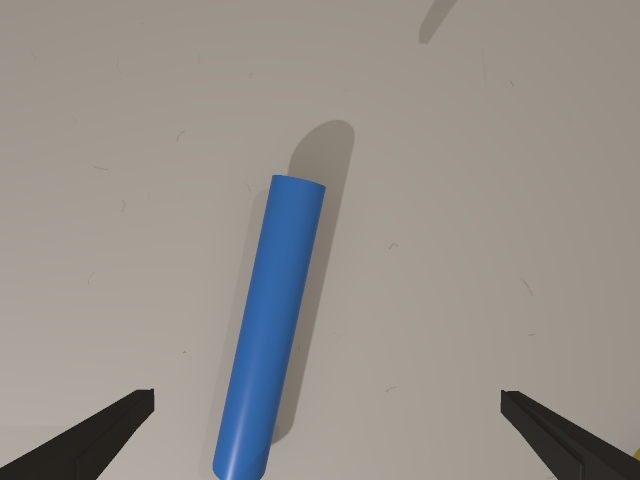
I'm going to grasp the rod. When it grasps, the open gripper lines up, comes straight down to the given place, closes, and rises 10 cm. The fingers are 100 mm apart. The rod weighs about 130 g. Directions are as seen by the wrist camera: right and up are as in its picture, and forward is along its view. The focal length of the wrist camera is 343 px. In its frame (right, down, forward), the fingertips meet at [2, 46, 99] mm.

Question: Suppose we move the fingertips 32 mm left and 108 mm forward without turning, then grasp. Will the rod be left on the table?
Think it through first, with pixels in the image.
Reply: Open fingertips: [187, 317] and [352, 317]
Their height above the table: 16 mm
Way in: clear.
The fingers overlap it by 16 mm from their tips.
Width at the pads: 34 mm
Once gripped, the pads press on it about 15° from head-on.
Weight: about 130 g
Center of mass: [268, 325], 5 mm horizontally from the middle of where it's gripped
The pads can hold that.
Answer: No

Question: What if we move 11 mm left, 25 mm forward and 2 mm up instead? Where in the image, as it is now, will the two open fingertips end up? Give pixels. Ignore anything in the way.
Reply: [157, 362] and [433, 363]

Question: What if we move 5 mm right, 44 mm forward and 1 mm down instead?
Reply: [217, 351] and [456, 352]

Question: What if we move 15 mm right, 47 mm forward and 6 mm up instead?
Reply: [241, 334] and [476, 334]

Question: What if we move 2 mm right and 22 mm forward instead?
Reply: [188, 369] and [472, 370]
